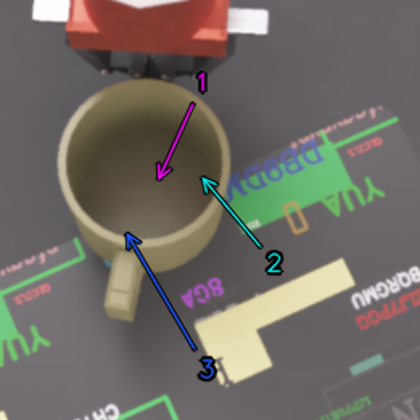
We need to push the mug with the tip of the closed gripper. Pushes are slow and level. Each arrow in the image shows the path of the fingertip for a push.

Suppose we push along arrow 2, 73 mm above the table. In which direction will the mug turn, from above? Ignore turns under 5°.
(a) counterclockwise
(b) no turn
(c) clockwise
a
